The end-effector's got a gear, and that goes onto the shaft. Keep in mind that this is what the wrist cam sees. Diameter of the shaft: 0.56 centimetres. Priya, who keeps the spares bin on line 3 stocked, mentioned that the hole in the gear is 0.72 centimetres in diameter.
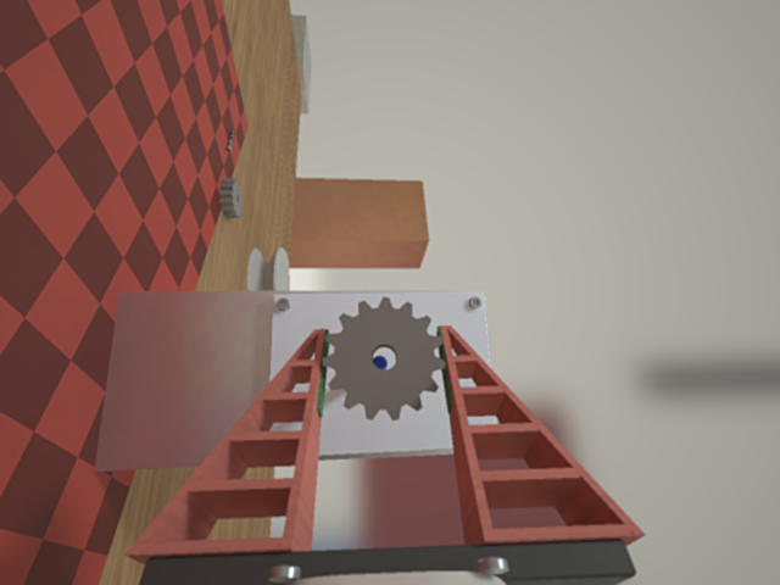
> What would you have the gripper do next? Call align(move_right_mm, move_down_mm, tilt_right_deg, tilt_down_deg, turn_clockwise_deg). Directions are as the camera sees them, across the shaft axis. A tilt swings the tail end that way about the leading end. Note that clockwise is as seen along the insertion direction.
align(-0.3, 0.4, 5, -1, 0)
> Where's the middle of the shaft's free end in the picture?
[379, 363]
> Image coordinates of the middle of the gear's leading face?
[384, 359]
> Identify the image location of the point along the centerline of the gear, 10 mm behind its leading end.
[384, 357]
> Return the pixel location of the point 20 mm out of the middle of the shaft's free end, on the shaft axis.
[384, 359]
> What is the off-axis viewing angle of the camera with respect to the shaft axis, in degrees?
6
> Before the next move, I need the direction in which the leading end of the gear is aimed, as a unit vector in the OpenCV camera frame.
[-0.01, 0.22, 0.97]
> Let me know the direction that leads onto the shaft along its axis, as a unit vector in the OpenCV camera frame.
[-0.10, 0.24, 0.97]
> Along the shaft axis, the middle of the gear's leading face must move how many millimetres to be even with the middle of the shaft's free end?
Can't tell exactly from nearly end-on: about 2 to 16 mm. A side view would help.
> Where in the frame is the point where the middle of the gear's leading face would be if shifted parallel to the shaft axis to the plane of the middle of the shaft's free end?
[380, 362]
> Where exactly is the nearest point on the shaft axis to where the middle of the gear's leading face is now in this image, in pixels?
[383, 360]
